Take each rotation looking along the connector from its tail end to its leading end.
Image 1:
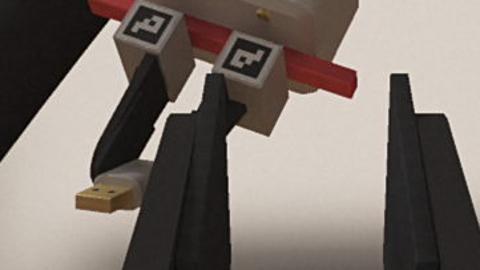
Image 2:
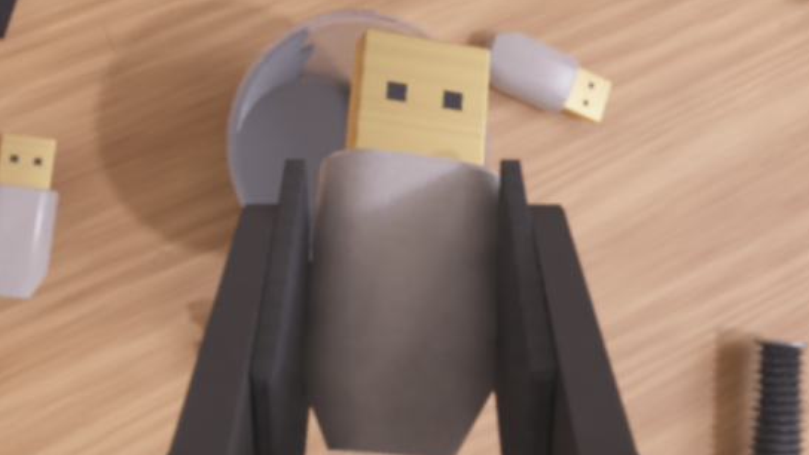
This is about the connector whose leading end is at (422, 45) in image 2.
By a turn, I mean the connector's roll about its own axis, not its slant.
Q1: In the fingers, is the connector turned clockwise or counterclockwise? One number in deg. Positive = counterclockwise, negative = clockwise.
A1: -15

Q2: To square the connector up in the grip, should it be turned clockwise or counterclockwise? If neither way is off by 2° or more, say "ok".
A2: Counterclockwise

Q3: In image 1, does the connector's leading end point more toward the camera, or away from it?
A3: Toward
